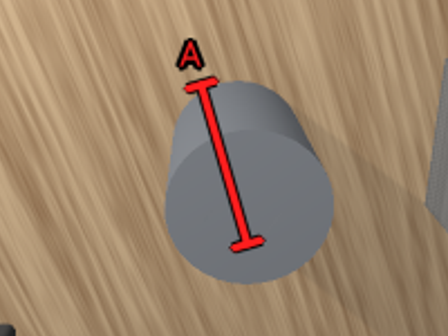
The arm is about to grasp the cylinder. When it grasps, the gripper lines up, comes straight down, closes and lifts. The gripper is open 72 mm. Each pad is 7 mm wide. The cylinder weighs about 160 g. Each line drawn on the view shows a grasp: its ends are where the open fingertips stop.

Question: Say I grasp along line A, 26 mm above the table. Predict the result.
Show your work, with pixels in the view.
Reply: Open fingertips: (201, 84) and (247, 244)
Way in: clear.
The fingers overlap it by 42 mm from their tips.
Width at the pads: 56 mm
Once gripped, the pads press on it about 5° from head-on.
Weight: about 160 g
Center of mass: (242, 172), 6 mm horizontally from the middle of where it's gripped
The pads can hold that.
Answer: It's held firmly, and lifts cleanly.
